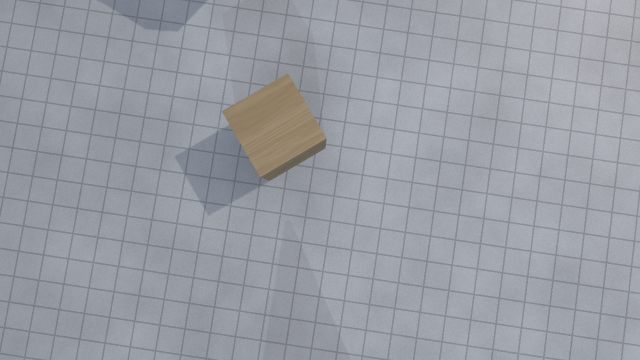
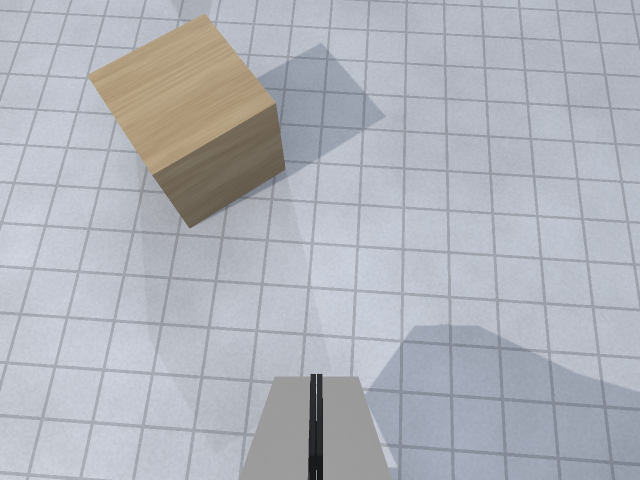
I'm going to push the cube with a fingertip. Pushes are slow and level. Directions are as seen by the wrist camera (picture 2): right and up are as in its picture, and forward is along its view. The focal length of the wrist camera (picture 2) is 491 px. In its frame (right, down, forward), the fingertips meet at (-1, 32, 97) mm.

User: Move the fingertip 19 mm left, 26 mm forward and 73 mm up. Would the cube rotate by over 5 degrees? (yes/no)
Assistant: yes

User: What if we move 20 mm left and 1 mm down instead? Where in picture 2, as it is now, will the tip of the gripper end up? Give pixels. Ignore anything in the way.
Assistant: (215, 408)

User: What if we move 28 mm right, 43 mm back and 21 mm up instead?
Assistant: (567, 347)

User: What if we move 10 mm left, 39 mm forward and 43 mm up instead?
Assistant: (282, 201)
